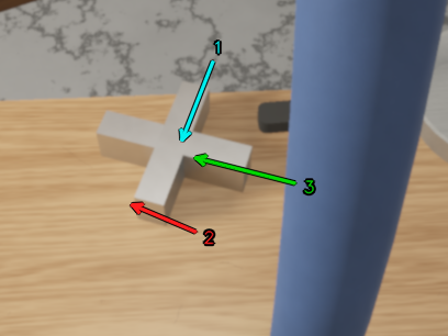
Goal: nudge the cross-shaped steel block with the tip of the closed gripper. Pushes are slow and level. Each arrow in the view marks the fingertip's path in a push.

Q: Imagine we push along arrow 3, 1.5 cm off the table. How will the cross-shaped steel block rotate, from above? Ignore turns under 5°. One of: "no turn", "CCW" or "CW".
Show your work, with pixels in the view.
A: The push goes from (294, 183) to (196, 158).
In the view, it goes mostly left.
The center of mass is at (174, 151).
The push's line passes through the center of mass.
Pushing left, through the center of mass, slides it with almost no turn.
Answer: no turn
